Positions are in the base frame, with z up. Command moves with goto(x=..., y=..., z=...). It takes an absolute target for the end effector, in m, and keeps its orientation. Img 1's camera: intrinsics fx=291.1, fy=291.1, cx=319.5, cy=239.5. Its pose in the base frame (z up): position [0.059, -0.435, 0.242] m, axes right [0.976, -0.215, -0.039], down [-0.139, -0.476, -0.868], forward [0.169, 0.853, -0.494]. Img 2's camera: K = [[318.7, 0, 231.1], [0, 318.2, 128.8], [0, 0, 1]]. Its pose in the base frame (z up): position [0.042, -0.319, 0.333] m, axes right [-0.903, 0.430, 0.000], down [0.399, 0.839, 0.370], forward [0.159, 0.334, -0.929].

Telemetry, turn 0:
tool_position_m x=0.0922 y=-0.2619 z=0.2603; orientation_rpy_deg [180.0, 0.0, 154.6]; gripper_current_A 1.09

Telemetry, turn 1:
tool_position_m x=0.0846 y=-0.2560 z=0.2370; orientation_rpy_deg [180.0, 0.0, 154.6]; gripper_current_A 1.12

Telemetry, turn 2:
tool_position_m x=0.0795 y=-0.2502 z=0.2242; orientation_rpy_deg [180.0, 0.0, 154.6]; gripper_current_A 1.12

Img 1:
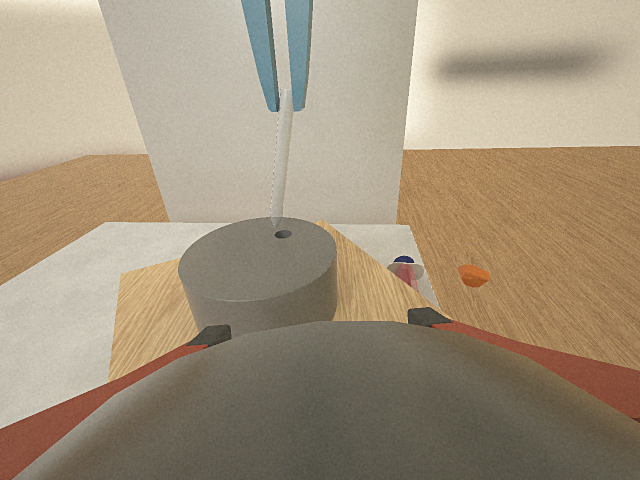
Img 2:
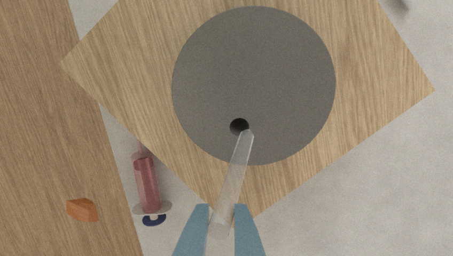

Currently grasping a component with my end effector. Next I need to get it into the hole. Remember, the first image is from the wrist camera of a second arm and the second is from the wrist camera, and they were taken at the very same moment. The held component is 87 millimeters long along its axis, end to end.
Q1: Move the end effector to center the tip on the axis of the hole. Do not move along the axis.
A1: goto(x=0.0843, y=-0.2527, z=0.2242)

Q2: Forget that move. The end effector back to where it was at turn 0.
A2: goto(x=0.0922, y=-0.2619, z=0.2603)
